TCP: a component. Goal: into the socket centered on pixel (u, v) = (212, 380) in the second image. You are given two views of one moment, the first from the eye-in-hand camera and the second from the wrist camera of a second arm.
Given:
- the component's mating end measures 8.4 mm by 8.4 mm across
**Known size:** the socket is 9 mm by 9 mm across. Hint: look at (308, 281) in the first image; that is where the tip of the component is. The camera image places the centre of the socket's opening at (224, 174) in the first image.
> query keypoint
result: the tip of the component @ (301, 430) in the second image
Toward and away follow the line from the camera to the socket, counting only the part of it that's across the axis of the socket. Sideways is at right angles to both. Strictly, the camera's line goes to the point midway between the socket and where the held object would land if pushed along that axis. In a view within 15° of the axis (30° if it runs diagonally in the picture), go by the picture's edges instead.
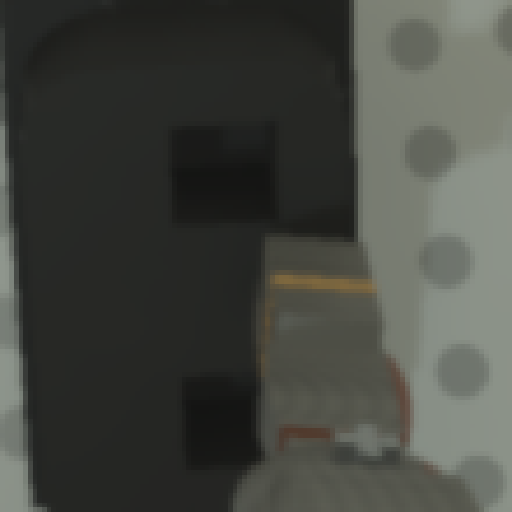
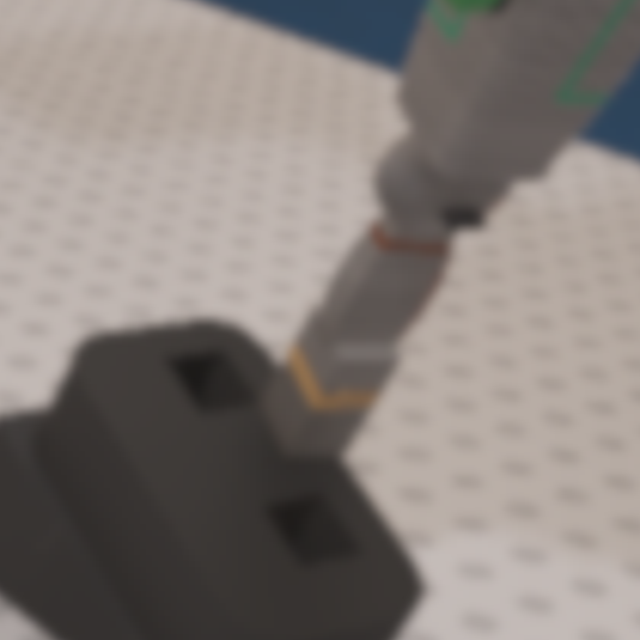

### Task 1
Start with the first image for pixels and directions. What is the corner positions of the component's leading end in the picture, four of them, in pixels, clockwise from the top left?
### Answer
(267, 234), (360, 242), (348, 327), (256, 320)

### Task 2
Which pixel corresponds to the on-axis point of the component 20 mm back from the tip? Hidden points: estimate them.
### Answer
(329, 386)

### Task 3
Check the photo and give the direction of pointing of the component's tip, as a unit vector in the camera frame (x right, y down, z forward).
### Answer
[-0.05, -0.31, 0.95]

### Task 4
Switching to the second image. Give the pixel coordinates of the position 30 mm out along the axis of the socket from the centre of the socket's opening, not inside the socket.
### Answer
(311, 194)

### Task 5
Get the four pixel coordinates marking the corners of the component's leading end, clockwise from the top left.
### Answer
(260, 406), (317, 405), (343, 455), (285, 457)

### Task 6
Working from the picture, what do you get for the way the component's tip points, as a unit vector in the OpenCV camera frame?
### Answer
[-0.36, 0.74, 0.56]

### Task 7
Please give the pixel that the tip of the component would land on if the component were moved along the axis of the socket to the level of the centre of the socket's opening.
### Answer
(299, 435)

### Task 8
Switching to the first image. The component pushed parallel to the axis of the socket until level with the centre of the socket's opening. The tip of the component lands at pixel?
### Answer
(307, 277)

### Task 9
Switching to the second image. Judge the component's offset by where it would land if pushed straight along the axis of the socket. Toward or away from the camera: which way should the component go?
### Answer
Away from the camera

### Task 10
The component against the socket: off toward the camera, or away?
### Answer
toward the camera

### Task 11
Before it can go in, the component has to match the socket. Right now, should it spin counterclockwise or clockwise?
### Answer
counterclockwise

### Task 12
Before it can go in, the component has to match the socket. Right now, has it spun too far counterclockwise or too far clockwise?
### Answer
clockwise

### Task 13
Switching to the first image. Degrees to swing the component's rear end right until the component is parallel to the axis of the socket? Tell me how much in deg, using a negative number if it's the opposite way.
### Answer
0
